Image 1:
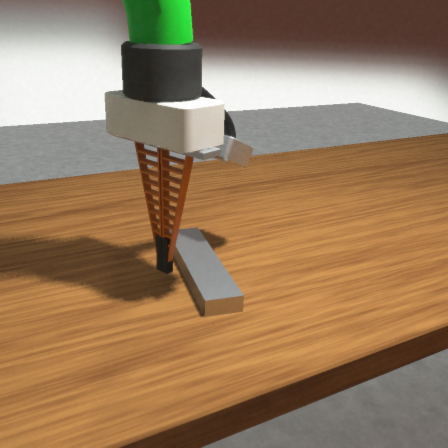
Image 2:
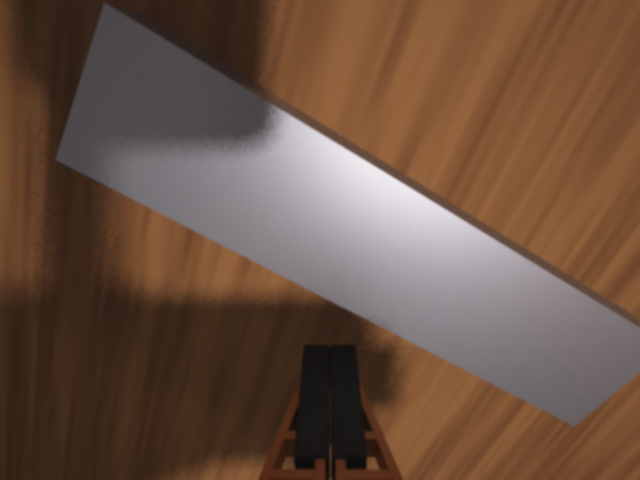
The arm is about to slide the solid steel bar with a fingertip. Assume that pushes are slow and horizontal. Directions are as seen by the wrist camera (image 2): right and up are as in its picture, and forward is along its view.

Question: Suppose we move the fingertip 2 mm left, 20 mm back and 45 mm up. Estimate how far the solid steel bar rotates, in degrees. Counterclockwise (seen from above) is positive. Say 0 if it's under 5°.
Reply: -18

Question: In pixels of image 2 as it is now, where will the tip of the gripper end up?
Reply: (323, 195)

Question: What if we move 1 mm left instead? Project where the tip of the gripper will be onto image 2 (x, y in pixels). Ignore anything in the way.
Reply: (327, 355)
